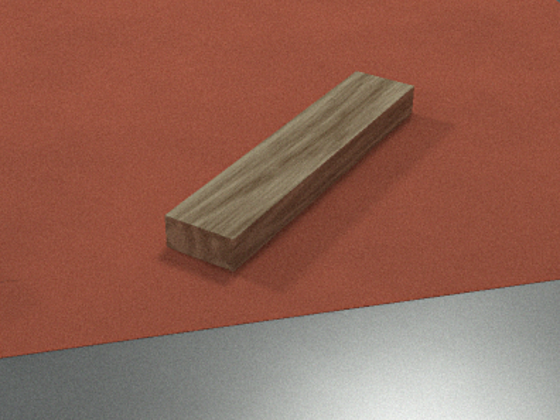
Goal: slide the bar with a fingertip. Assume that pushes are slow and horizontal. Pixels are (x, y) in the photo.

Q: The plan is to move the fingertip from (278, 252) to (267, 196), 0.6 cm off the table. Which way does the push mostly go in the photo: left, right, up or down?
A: up

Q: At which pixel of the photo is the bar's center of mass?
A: (303, 158)

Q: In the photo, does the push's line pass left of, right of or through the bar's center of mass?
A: Left of it

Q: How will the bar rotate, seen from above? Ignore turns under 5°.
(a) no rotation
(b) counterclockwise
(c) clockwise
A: c
